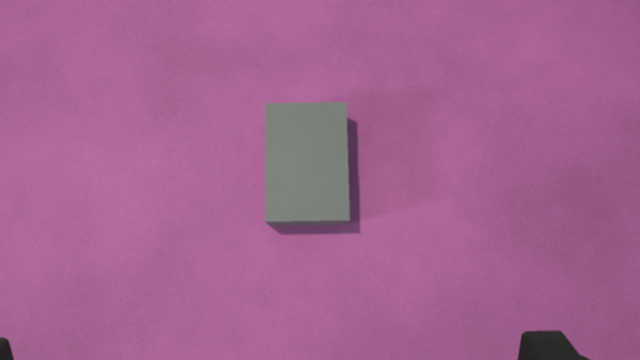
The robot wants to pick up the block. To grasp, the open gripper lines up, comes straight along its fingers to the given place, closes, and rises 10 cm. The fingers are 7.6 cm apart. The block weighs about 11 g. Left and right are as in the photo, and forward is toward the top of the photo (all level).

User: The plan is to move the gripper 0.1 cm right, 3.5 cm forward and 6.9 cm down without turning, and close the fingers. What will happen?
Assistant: It's held firmly, and lifts cleanly.
